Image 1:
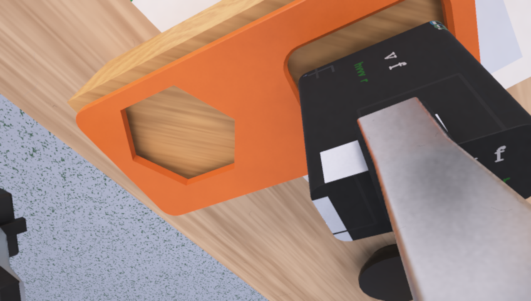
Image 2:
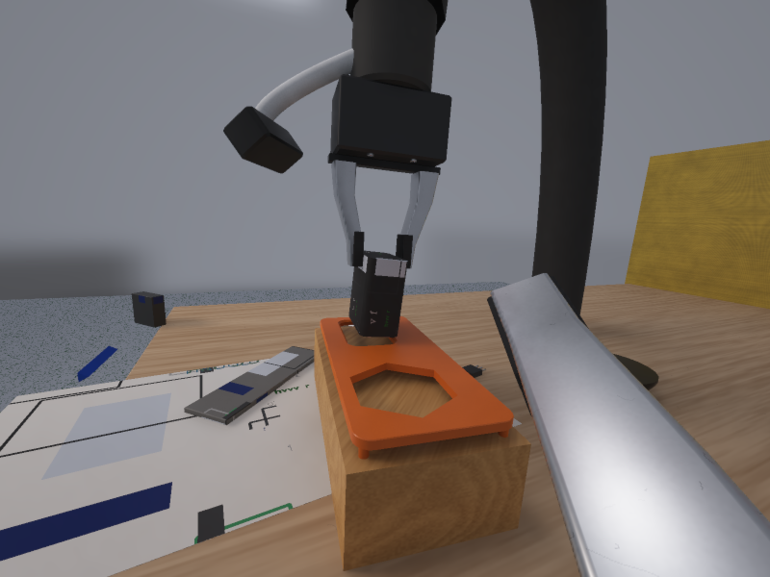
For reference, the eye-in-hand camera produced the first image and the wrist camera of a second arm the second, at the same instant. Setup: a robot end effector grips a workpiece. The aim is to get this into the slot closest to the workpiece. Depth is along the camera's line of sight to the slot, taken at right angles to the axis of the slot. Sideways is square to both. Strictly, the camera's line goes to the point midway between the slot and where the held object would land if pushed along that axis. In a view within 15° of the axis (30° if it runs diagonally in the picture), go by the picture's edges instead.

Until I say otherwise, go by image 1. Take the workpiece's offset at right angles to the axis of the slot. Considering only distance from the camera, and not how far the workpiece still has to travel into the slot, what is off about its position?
It is too far from the camera

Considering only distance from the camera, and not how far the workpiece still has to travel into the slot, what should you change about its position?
Move it closer to the camera

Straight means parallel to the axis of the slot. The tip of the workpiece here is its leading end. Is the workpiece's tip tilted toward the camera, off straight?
Yes.
